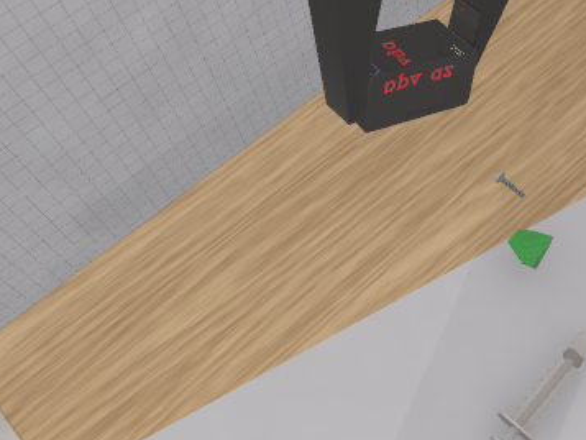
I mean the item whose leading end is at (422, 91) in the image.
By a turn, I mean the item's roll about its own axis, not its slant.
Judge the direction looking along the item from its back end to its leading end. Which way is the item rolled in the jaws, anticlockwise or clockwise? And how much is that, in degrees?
0°
